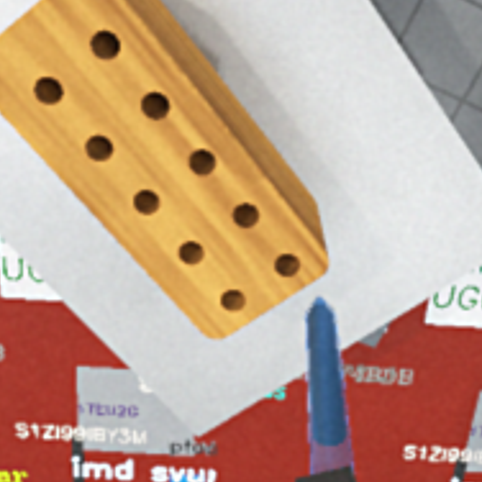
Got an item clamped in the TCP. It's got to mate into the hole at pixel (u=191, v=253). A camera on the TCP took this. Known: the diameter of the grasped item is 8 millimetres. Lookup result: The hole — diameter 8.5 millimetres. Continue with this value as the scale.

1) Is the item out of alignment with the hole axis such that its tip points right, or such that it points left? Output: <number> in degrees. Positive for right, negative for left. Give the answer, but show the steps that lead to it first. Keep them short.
Tip at (319,299)
30 mm back along its center line: (325,383)
If it were straight, that would be at (331,373)
The difference has a component of 5.1 px left
At about 4.64 px/mm, that's 5.1 / 4.64 = 1.1 mm
Its back end leans asin(1.1 / 30) = 2° that way, so its tip points right
So: 2
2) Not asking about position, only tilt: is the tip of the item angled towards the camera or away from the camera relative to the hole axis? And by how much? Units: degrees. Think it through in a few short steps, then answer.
If it were straight, the item would be seen about 32° from end-on
It's seen about 37° from end-on
Its back end leans 37 - 32 = 5° away from the camera, so its tip points towards the camera
So: 5° towards
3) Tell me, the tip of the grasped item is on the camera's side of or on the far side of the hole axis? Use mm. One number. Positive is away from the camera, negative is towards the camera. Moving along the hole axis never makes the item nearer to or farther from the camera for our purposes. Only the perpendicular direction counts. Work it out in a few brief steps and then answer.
Tip at (319,299), hole at (191,253)
Gap along the axis ≈ 39.4 mm
Pushed straight in, it lands at (308,232)
Its miss has a component of 23.5 px towards the camera
Scale that way ≈ 2.86 px/mm
Offset = 23.5 / 2.86 = 8.2 mm
So: -8.2
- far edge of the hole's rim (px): (191,265)
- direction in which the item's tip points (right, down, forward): [0.04, -0.45, 0.89]
